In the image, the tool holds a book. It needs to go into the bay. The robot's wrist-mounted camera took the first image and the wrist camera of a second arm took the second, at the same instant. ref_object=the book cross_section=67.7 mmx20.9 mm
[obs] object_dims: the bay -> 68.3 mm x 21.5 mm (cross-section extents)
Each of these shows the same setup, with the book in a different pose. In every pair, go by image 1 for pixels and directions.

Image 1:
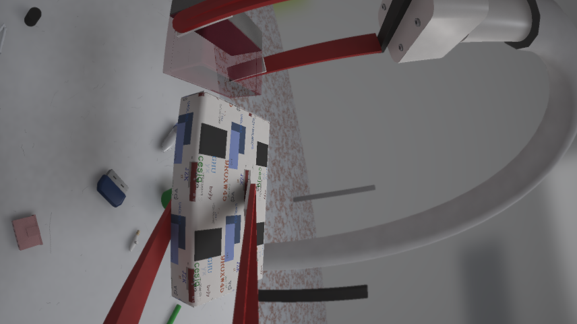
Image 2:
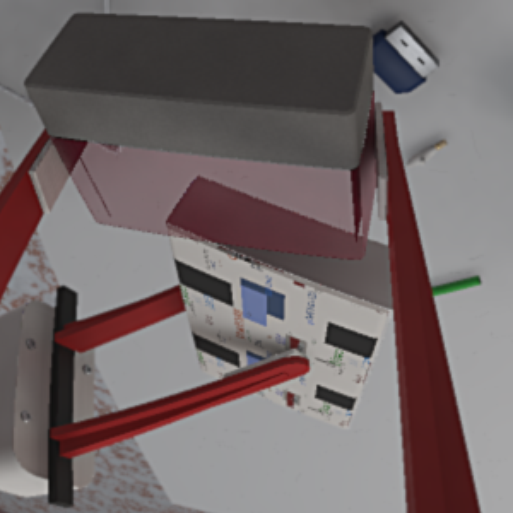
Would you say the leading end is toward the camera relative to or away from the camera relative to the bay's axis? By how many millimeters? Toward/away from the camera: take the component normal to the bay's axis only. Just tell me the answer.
Away, 11 mm
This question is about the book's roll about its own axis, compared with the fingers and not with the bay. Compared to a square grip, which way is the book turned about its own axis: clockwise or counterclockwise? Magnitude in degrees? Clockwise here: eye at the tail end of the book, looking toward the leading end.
Counterclockwise, 31 deg
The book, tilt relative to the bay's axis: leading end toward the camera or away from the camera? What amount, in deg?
Away, 8 deg
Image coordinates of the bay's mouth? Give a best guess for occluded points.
(219, 84)
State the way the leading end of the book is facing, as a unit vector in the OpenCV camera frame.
[0.05, -1.00, 0.08]

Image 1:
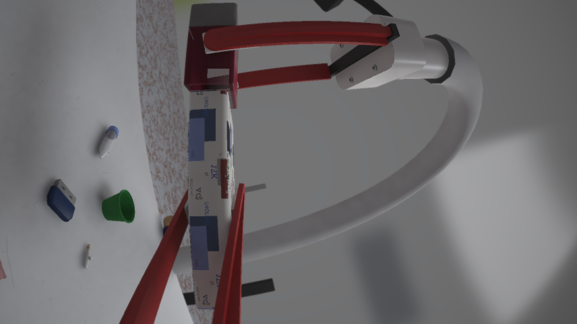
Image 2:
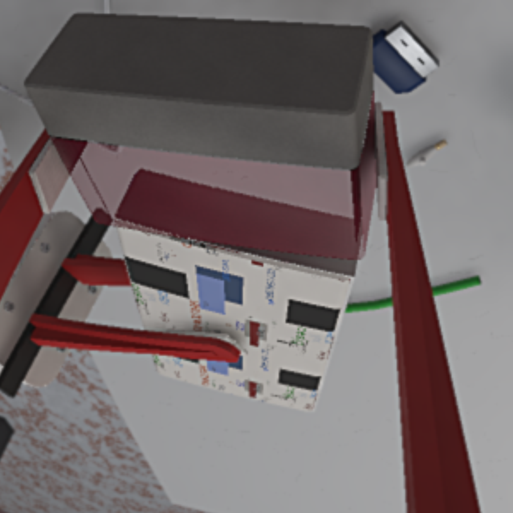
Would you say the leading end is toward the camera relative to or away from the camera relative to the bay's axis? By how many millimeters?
0 mm
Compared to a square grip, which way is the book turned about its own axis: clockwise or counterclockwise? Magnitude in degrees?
Clockwise, 6 deg
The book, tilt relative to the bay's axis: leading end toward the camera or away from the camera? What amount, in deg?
Away, 11 deg
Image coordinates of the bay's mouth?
(215, 98)
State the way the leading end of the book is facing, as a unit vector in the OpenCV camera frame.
[-0.04, -0.99, 0.12]

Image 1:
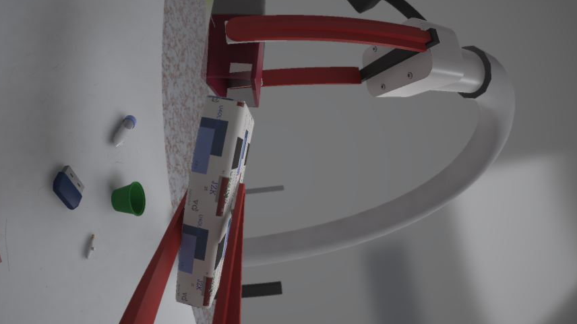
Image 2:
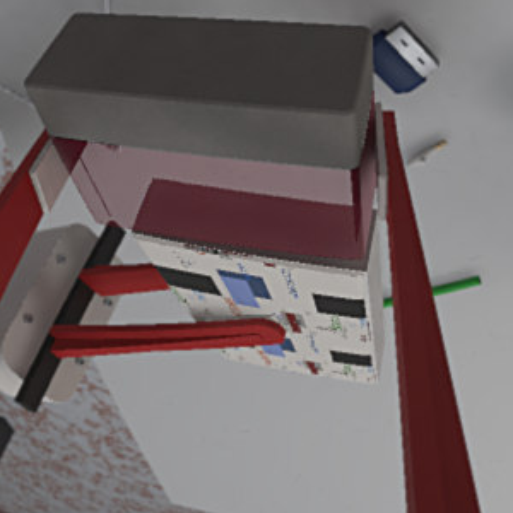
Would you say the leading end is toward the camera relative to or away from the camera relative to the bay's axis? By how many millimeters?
Away, 3 mm
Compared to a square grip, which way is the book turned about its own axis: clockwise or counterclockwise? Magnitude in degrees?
0 deg
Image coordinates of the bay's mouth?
(235, 95)
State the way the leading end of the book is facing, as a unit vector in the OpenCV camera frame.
[0.20, -0.98, -0.06]
